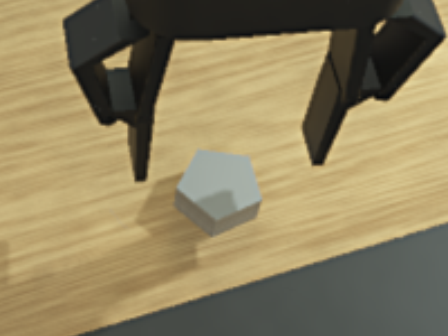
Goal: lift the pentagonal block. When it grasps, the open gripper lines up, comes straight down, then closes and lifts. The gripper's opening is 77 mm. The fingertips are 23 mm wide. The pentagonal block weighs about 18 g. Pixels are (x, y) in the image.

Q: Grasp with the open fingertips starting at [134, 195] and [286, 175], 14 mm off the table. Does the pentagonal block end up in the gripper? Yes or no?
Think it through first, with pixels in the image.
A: Way in: clear.
The fingers overlap it by 3 mm from their tips.
Width at the pads: 39 mm
Once gripped, the pads press on it head-on.
Weight: about 18 g
Center of mass: [218, 191], 1 mm horizontally from the middle of where it's gripped
The pads can hold that.
Answer: Yes
